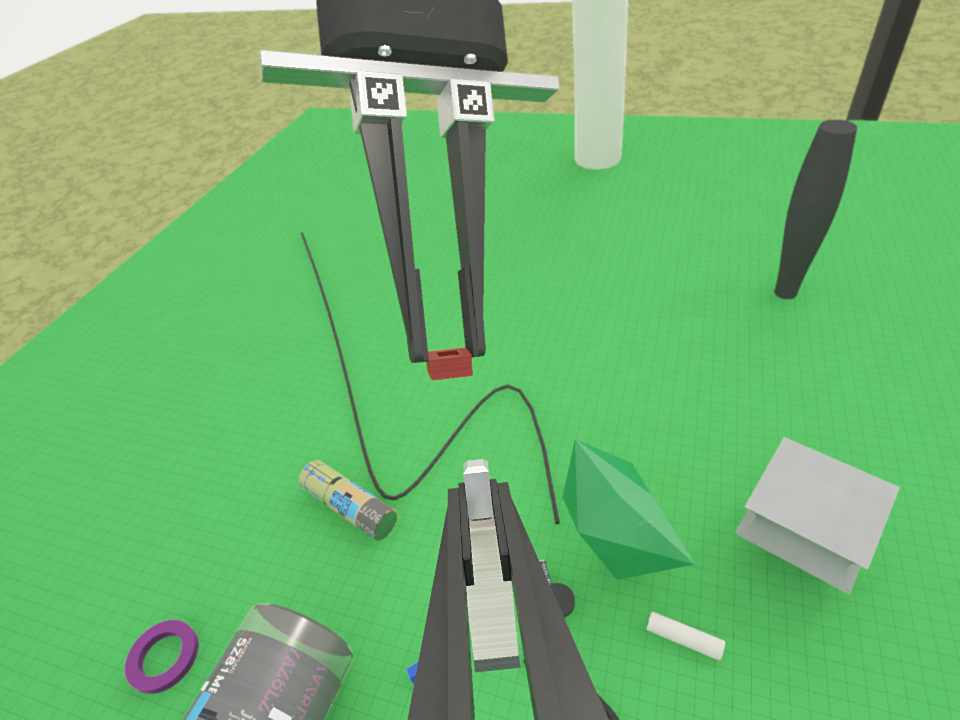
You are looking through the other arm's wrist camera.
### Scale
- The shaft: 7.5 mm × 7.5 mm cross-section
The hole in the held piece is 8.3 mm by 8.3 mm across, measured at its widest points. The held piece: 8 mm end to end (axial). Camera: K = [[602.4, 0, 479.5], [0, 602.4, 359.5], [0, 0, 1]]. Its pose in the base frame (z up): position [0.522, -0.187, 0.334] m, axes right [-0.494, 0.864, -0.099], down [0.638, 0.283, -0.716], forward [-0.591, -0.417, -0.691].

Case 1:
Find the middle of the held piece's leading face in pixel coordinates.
[449, 373]
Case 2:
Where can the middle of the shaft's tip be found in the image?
[475, 463]
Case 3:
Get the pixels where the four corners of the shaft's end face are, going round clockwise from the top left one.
[467, 460], [482, 459], [483, 465], [467, 467]
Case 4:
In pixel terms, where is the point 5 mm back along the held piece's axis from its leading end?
[448, 361]
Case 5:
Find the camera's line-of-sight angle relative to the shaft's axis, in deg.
66 degrees
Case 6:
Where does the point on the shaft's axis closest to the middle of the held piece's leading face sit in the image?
[471, 428]
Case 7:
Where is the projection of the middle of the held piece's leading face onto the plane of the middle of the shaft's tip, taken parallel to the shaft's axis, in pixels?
[452, 400]
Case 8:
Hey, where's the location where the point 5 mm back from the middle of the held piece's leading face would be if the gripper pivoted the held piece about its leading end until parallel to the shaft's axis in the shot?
[448, 361]
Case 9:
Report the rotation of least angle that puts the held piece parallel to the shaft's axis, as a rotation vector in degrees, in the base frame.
[1, 2, 1]
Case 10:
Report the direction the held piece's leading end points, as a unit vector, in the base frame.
[0.45, 0.24, -0.86]
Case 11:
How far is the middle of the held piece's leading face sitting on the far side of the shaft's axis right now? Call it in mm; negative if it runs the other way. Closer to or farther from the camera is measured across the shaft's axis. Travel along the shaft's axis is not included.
+65
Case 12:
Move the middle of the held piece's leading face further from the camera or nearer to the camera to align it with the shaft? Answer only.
Nearer
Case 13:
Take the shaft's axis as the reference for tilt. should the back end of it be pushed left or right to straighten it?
left
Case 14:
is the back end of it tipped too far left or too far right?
right
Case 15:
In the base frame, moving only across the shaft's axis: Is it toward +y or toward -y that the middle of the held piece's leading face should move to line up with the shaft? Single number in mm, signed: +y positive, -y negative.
+39
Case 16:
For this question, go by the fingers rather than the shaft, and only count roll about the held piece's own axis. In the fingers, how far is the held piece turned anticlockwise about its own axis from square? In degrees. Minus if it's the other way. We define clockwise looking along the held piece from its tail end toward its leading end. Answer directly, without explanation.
-11
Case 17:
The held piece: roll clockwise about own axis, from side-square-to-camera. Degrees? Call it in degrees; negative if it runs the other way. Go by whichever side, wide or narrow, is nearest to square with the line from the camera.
-7
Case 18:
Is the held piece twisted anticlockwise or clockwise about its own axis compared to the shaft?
Anticlockwise
